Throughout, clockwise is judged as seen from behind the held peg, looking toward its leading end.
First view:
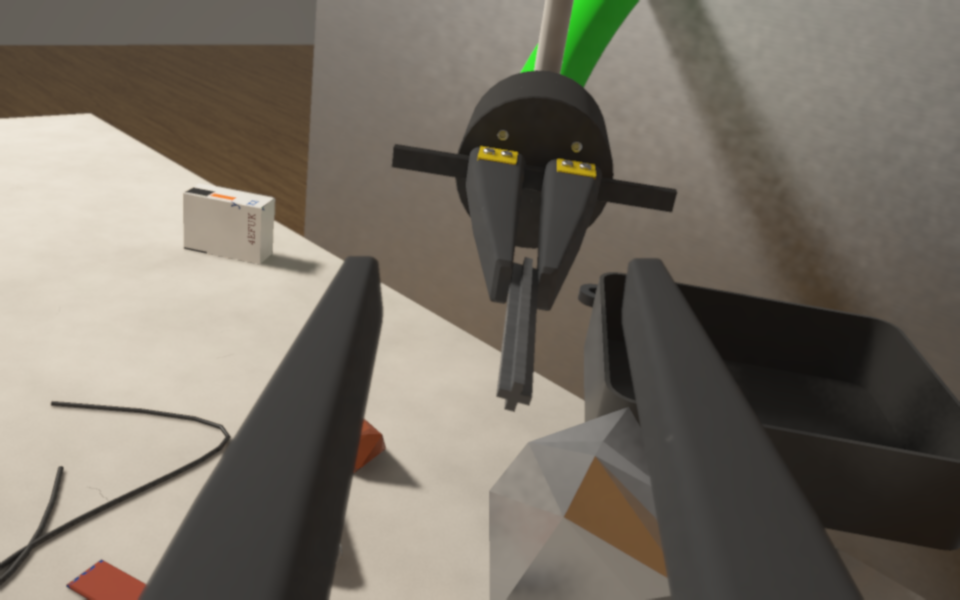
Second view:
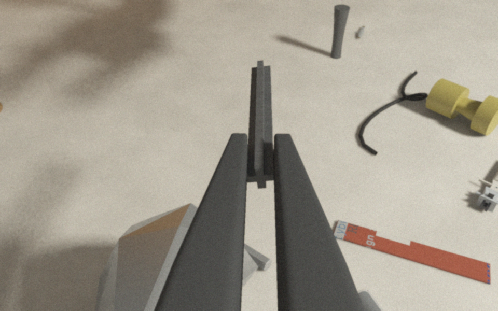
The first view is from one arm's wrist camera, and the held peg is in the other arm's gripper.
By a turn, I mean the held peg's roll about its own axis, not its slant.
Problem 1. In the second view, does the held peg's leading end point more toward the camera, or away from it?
Away

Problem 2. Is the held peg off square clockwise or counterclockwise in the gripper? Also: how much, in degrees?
Counterclockwise, 7 degrees
